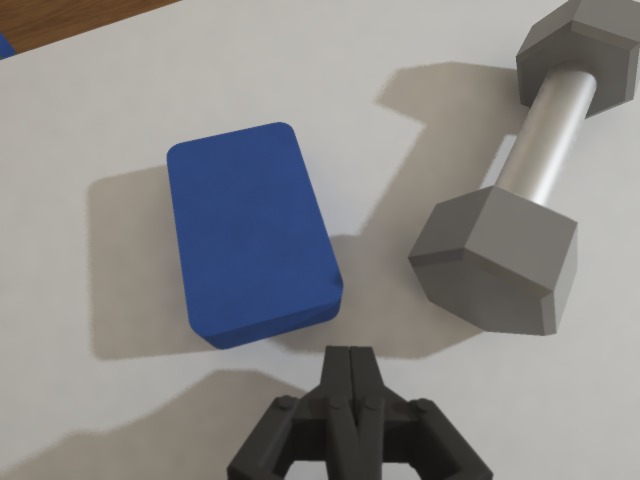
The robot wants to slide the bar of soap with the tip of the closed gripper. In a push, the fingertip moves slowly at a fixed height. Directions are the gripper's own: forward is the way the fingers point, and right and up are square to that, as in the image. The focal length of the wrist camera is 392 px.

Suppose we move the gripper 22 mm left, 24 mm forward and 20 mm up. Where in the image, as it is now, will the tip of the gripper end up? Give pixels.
[293, 284]

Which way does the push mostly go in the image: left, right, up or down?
up

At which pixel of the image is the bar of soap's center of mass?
[252, 229]

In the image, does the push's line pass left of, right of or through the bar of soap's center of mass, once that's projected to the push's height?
Through it

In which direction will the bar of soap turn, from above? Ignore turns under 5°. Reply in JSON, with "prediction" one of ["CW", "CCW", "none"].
{"prediction": "none"}

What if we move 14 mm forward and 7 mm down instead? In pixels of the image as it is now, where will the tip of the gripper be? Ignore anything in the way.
[345, 355]

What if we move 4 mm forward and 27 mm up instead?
[350, 298]

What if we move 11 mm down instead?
[347, 387]
